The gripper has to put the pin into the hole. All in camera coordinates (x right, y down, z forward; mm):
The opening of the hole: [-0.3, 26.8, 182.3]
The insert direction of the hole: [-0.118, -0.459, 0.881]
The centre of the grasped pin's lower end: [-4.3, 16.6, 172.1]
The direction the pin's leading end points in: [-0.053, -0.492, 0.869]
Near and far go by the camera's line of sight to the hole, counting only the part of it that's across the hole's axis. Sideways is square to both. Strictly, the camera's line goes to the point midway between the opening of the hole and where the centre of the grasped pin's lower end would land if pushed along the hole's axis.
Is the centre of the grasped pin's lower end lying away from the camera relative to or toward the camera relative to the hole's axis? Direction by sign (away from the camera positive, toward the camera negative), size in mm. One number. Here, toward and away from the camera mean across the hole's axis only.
-14
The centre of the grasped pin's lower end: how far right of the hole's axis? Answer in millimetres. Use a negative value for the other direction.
-2
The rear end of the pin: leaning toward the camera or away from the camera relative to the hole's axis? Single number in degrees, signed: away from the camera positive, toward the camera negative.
1
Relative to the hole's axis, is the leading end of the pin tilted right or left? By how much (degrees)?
right, 4°
